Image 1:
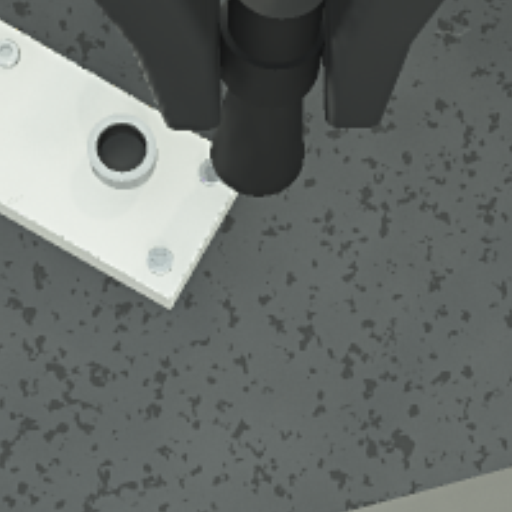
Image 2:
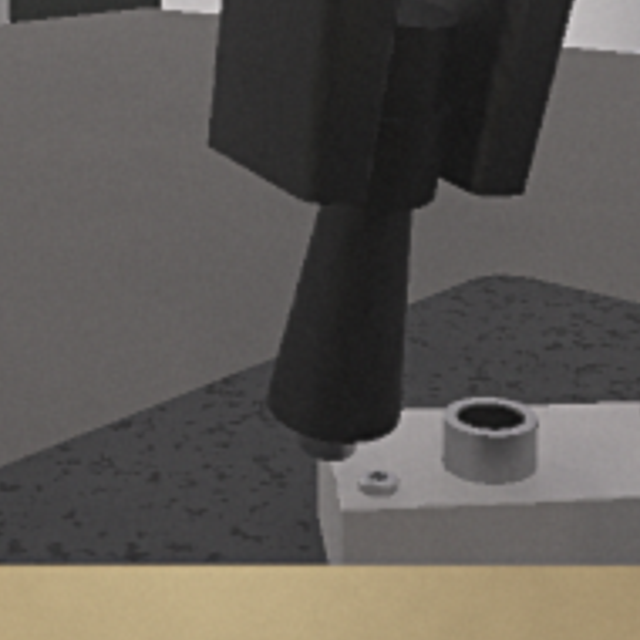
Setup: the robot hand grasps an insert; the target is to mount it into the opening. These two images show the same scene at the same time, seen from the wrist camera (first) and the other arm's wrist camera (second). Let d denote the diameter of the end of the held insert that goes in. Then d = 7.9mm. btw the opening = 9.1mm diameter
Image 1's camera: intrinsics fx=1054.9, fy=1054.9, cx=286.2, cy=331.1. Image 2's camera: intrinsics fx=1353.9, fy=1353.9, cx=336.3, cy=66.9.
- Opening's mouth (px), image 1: (121, 147)
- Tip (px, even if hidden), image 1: (255, 168)
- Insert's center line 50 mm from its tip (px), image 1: (274, 14)
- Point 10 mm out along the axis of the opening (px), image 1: (119, 131)
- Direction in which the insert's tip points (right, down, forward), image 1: [-0.09, 0.30, 0.95]
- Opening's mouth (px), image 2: (490, 416)
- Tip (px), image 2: (326, 444)
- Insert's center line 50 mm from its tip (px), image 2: (387, 83)
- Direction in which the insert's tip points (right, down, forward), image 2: [-0.15, 0.95, 0.29]
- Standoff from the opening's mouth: 0.9 mm
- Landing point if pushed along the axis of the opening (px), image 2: (326, 451)
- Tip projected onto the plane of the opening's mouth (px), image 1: (255, 169)
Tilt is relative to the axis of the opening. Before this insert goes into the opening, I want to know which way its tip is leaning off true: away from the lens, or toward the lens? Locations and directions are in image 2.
Away from the lens
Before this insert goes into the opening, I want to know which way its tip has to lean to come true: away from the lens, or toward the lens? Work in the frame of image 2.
Toward the lens
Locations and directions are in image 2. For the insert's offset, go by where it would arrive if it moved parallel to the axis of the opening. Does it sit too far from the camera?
No.
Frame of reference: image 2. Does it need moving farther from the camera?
Yes.
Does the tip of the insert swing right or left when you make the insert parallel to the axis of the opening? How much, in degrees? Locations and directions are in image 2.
Right, 8°
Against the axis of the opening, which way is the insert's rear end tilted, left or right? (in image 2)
Right
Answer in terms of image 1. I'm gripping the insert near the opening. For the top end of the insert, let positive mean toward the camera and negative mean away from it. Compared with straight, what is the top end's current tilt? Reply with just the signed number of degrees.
-11
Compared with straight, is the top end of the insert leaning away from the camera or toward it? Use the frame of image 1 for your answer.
Away
